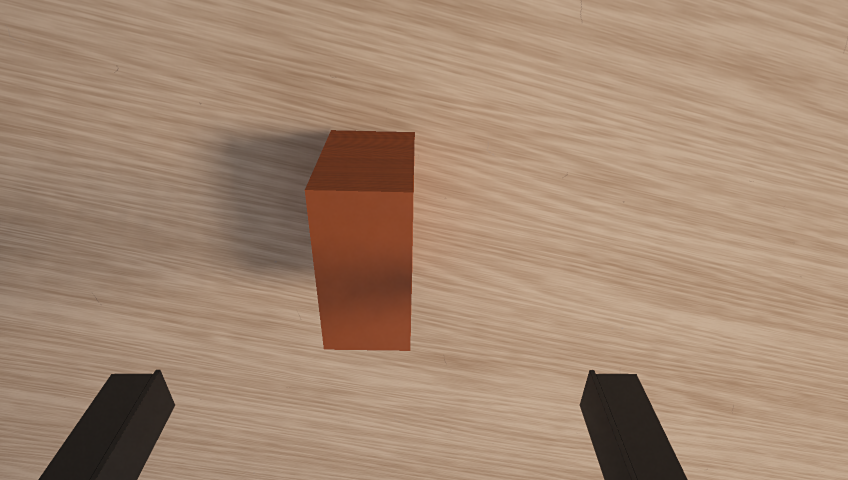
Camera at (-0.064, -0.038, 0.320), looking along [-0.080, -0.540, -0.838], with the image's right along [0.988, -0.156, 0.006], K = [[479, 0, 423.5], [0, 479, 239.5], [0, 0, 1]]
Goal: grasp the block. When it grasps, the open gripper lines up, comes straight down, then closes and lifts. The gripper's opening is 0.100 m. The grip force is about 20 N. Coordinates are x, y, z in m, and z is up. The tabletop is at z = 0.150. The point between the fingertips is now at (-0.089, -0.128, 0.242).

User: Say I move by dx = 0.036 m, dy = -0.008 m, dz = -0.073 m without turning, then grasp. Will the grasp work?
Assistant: No.
